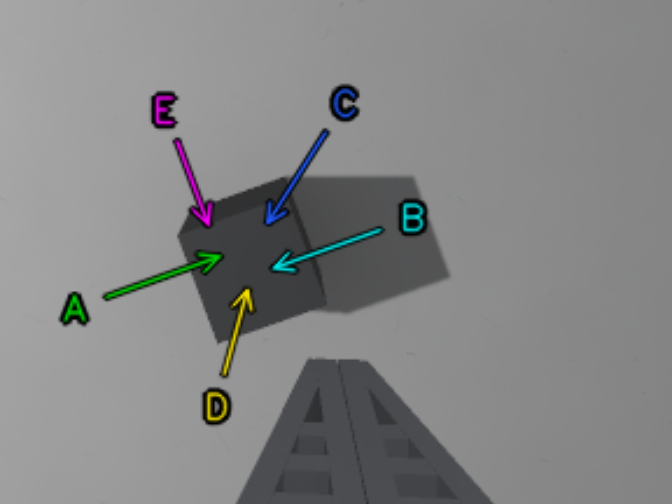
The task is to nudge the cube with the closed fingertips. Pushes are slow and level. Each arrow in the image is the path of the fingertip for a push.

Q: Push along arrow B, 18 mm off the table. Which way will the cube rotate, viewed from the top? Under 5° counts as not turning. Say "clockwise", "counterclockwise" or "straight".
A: clockwise

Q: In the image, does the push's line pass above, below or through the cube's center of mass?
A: Below it

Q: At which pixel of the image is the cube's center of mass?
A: [253, 254]

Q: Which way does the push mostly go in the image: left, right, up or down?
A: left

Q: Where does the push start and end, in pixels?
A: From [380, 230] to [274, 267]
